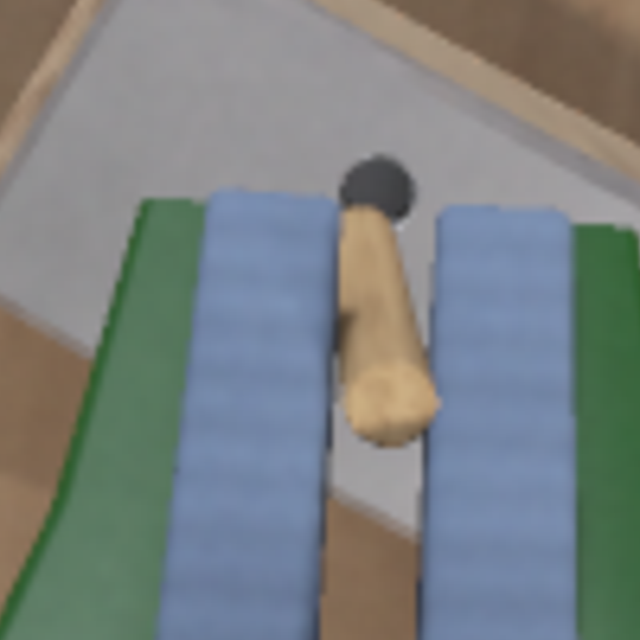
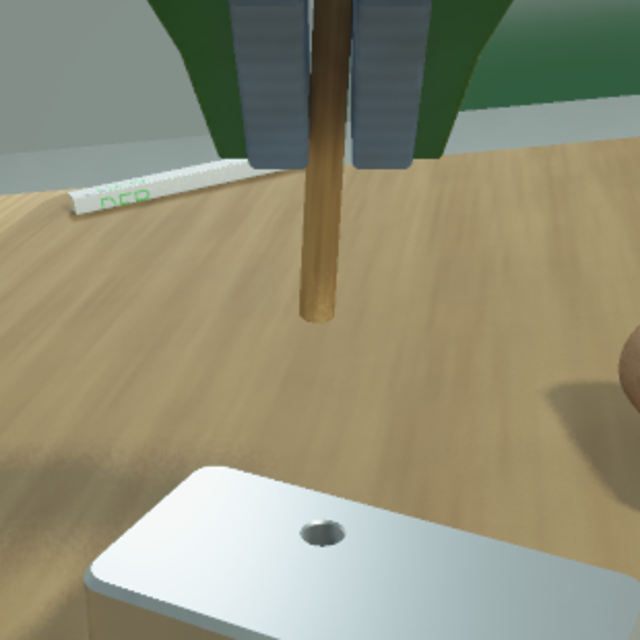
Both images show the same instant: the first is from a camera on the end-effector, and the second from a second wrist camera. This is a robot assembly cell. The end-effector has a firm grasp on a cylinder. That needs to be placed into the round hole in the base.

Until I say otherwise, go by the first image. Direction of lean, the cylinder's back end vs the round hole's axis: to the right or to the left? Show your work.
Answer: Tip at [360, 240]
30 mm back along its center line: [381, 354]
If it were straight, that would be at [346, 303]
The difference has a component of 34.7 px to the right
At about 20.85 px/mm, that's 34.7 / 20.85 = 1.7 mm
Its back end leans asin(1.7 / 30) = 3° that way, so its tip points to the left
So: Right
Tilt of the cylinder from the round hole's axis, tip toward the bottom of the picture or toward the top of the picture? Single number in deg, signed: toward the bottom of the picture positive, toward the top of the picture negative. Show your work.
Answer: Tip at [360, 240]
30 mm back along its center line: [381, 354]
If it were straight, that would be at [346, 303]
The difference has a component of 50.7 px toward the bottom of the picture
At about 19.93 px/mm, that's 50.7 / 19.93 = 2.5 mm
Its back end leans asin(2.5 / 30) = 5° that way, so its tip points toward the top of the picture
So: -5
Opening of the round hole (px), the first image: [377, 194]
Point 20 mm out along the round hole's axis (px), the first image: [371, 221]
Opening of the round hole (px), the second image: [322, 532]
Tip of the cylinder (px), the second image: [316, 315]
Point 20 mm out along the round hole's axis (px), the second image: [321, 390]
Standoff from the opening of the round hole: 29.9 mm
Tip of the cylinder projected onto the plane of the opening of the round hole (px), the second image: [319, 533]
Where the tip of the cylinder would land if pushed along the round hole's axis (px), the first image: [369, 197]
